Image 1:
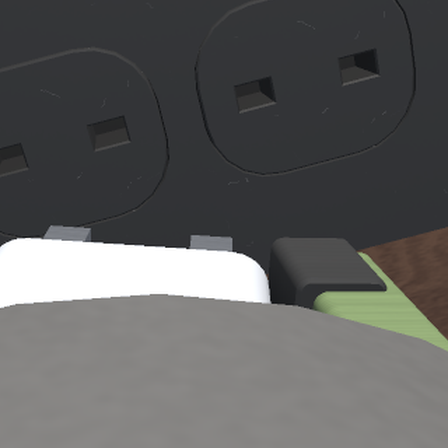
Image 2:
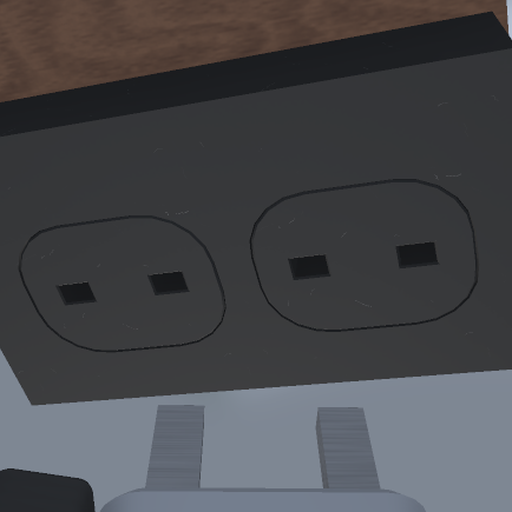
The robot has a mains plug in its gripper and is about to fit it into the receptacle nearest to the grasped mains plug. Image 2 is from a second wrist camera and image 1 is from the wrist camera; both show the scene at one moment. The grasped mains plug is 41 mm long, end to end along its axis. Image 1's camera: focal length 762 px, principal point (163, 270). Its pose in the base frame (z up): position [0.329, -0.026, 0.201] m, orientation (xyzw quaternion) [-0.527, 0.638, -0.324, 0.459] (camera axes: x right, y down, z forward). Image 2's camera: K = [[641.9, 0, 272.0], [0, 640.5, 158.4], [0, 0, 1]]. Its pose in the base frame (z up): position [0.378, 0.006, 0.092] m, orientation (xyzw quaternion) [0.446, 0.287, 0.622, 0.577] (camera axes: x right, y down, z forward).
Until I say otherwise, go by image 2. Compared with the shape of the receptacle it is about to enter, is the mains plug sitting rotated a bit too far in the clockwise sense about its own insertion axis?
Yes

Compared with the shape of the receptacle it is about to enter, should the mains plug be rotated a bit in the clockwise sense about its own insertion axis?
No

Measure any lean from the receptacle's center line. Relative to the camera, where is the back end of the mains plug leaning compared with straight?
Toward the camera

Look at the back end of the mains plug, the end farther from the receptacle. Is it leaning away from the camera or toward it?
Toward it

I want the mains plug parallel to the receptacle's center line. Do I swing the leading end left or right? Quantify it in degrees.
Right, 9°

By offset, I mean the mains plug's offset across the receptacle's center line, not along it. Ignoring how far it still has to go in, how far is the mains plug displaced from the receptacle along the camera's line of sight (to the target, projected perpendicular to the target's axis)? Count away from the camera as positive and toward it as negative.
-6 mm

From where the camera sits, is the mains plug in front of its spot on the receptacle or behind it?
in front

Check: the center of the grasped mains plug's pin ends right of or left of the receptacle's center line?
Left

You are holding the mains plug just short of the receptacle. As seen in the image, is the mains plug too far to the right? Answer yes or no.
No
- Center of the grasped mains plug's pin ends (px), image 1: (140, 242)
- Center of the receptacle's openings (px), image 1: (57, 147)
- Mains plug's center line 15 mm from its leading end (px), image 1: (129, 282)
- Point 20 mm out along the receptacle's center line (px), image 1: (51, 170)
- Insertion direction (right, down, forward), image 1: [-0.07, -0.36, 0.93]
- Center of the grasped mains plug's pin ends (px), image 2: (260, 414)
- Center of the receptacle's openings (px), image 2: (362, 261)
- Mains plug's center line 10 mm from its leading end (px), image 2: (262, 476)
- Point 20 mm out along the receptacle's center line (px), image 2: (363, 330)
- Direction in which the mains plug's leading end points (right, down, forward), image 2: [-0.04, -0.43, 0.90]
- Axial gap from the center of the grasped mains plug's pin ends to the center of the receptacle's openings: 45 mm
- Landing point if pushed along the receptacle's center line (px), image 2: (289, 232)
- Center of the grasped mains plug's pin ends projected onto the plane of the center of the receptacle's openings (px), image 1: (130, 172)

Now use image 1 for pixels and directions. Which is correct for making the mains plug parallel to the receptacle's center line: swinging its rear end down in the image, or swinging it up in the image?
Up

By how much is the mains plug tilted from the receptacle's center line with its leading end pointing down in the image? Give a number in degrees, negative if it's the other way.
-3

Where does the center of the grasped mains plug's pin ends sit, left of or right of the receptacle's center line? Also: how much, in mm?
Right, 15 mm

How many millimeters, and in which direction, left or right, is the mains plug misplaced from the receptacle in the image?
15 mm, right
